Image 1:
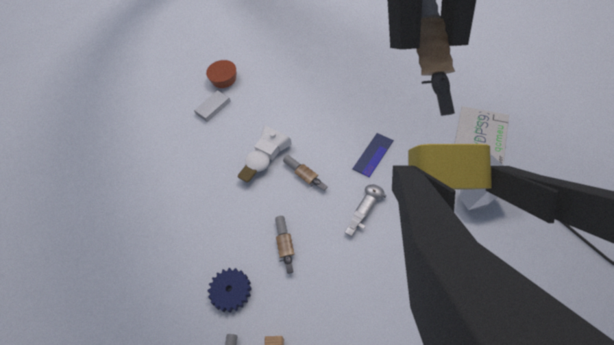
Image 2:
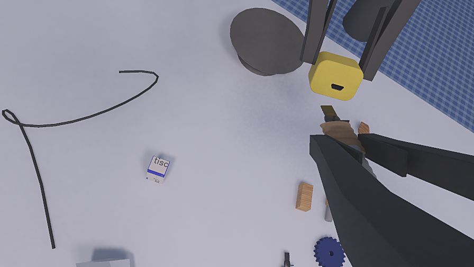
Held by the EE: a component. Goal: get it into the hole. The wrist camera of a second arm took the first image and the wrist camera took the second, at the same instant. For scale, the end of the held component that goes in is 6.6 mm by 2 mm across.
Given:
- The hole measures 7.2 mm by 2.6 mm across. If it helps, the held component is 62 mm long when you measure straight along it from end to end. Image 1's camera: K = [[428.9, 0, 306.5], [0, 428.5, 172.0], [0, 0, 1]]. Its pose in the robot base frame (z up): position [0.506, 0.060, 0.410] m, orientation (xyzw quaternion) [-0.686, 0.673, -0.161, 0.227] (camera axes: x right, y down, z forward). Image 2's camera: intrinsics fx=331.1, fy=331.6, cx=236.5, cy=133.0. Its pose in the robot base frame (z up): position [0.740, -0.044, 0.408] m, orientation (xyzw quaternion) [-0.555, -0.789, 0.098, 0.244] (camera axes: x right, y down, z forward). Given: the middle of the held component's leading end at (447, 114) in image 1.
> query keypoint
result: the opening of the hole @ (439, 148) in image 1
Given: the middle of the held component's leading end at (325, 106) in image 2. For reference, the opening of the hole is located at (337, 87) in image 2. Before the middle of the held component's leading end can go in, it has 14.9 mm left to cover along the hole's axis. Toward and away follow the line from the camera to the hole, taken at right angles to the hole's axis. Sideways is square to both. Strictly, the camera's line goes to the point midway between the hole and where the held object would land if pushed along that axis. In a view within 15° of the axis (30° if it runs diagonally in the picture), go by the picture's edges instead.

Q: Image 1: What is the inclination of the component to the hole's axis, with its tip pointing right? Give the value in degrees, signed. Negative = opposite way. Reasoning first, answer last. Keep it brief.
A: Tip at (447, 114)
30 mm back along its center line: (432, 45)
If it were straight, that would be at (445, 44)
The difference has a component of 12.7 px left
At about 2.51 px/mm, that's 12.7 / 2.51 = 5.1 mm
Its back end leans asin(5.1 / 30) = 10° that way, so its tip points right
Answer: +10

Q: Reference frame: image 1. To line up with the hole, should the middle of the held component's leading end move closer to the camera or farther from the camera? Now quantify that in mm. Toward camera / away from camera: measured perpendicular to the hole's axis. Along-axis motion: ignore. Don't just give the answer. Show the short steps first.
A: Image 1: tip at (447, 114), hole at (439, 148)
Image 2: tip at (325, 106), hole at (337, 87)
Let g be the gap along the axis, d the offset away from image 1's camera, and s the offset to the right in image 1
s ≈ 3.1 mm
In image 1 it looks 13.8 mm out along the axis: 0.99 g - 0.12 d = 13.8
In image 2 it looks -9.1 mm across the axis (right is positive): -0.86 d - 0.5 s = -9.1
Solving: g = 15.0 mm, d = 8.8 mm
Answer: Closer, 8.8 mm

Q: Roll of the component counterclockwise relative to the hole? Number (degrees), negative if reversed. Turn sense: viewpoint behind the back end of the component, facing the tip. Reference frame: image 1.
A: +14

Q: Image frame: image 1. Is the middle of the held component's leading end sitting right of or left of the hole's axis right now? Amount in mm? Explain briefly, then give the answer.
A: Tip at (447, 114), hole at (439, 148)
Gap along the axis ≈ 14.9 mm
Pushed straight in, it lands at (448, 150)
Its miss has a component of 8.1 px right
Scale that way ≈ 2.61 px/mm
Offset = 8.1 / 2.61 = 3.1 mm
Answer: Right, 3.1 mm

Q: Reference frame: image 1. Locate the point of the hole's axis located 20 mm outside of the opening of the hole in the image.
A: (438, 98)

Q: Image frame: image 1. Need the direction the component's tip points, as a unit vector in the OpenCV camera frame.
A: [0.17, 0.98, -0.09]

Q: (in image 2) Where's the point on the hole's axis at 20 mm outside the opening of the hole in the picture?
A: (342, 102)

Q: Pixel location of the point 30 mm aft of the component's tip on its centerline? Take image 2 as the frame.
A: (342, 139)

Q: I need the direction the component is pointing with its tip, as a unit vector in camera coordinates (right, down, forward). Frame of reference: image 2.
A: [-0.05, -0.59, 0.80]

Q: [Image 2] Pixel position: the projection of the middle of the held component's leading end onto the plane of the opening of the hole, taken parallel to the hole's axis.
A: (322, 95)
